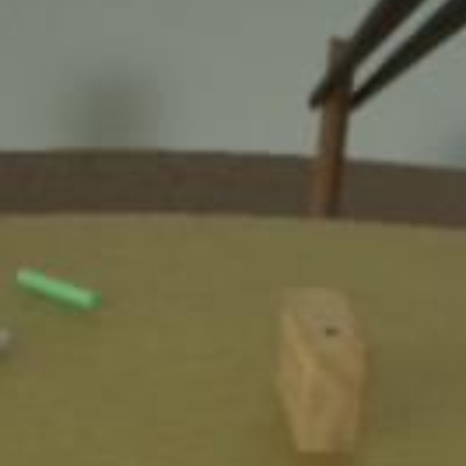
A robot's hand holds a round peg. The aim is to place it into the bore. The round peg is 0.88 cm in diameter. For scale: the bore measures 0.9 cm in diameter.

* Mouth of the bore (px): (336, 331)

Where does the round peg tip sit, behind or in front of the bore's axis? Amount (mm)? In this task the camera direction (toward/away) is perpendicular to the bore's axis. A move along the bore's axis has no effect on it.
Unclear from this view: somewhere between 8.0 mm in front and 6.0 mm behind. I'd look again from closer, or from another side.
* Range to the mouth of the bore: 32.6 cm

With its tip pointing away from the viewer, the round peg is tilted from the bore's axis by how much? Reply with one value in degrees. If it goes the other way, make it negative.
0
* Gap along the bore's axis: 42.9 mm
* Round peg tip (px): (323, 213)
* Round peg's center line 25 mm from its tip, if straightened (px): (332, 137)
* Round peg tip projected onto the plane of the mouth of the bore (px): (310, 334)
